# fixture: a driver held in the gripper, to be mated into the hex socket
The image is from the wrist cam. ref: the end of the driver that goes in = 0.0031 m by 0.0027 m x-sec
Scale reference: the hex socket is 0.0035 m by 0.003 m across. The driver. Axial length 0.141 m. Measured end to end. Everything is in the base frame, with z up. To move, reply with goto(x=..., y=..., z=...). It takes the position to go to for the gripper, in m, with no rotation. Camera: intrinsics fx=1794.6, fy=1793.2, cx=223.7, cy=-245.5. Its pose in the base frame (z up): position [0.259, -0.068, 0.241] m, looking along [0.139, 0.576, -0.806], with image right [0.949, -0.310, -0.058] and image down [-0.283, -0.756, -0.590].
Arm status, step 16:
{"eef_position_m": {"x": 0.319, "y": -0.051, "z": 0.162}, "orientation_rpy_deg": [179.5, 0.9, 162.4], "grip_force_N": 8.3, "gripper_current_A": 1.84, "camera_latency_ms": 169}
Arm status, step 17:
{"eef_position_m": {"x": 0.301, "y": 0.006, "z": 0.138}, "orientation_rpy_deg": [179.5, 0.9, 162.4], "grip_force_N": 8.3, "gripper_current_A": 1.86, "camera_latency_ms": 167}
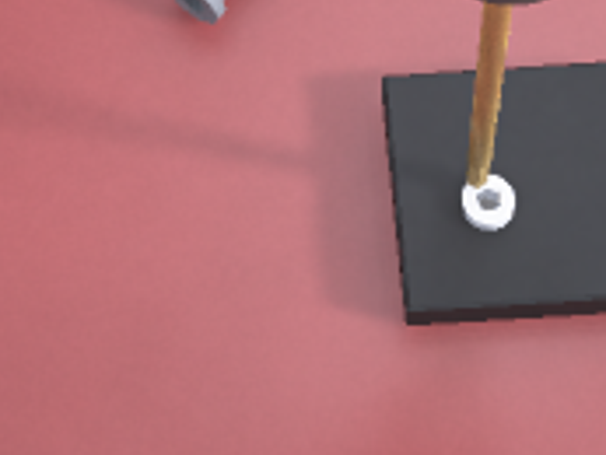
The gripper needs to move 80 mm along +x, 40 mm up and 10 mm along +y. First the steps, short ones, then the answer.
Now at {"x": 0.301, "y": 0.006, "z": 0.138}
Move by {"x": 0.080, "y": 0.010, "z": 0.040}
x: 0.301 + 0.080 = 0.381
y: 0.006 + 0.010 = 0.016
z: 0.138 + 0.040 = 0.178
=> goto(x=0.381, y=0.016, z=0.178)
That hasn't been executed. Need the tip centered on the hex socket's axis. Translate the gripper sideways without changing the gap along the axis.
goto(x=0.301, y=0.003, z=0.138)
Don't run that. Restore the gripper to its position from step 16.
goto(x=0.319, y=-0.051, z=0.162)
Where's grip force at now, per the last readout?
8.3 N
